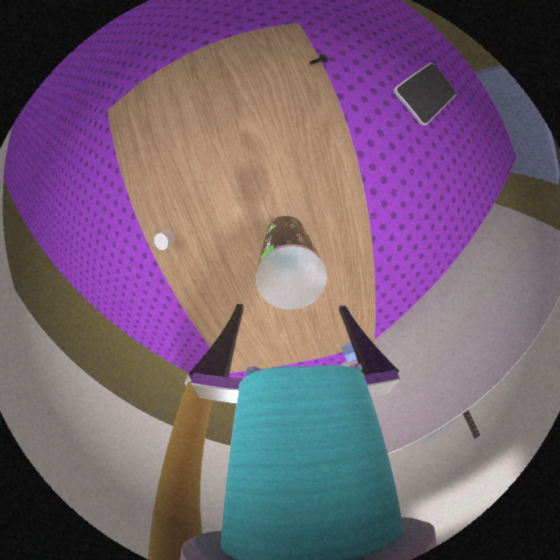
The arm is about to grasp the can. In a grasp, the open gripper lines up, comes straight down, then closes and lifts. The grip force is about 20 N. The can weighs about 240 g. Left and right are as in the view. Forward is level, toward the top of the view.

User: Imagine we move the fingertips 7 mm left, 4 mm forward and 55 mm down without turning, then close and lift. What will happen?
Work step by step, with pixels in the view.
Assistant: Open fingertips: (245, 264) and (315, 266)
Their height above the table: 105 mm
Way in: a finger hits the can at (322, 280).
Answer: A finger hits the can on the way in.
